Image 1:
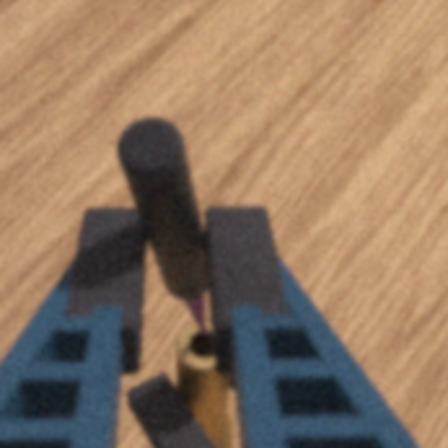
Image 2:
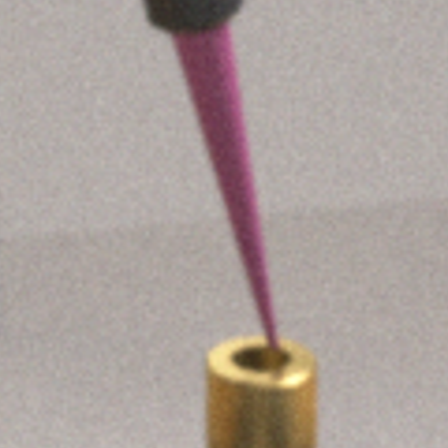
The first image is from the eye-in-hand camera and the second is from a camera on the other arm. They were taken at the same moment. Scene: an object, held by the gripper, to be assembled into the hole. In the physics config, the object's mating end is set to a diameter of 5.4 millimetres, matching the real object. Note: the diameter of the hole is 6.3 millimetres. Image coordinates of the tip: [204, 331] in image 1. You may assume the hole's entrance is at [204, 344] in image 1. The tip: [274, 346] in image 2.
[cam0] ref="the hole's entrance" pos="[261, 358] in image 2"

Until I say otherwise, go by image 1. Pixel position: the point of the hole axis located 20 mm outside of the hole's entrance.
[205, 292]
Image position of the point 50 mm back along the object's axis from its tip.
[180, 249]
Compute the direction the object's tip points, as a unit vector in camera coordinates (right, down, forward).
[0.10, 0.44, 0.89]
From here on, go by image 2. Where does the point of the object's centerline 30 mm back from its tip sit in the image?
[210, 72]
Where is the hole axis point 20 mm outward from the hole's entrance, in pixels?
[261, 165]
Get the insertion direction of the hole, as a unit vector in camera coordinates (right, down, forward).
[0.00, 0.90, 0.44]
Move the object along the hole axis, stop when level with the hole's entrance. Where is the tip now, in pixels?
[274, 349]
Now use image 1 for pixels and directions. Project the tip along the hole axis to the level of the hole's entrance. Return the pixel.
[204, 332]
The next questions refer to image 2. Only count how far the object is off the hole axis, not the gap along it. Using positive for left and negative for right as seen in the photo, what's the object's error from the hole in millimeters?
-1 mm
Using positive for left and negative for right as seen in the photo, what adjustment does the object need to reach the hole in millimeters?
+1 mm
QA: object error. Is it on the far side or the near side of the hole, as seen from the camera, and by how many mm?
Far side, 2 mm
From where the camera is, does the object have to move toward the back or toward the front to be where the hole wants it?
front
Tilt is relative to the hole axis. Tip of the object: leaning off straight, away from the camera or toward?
Away
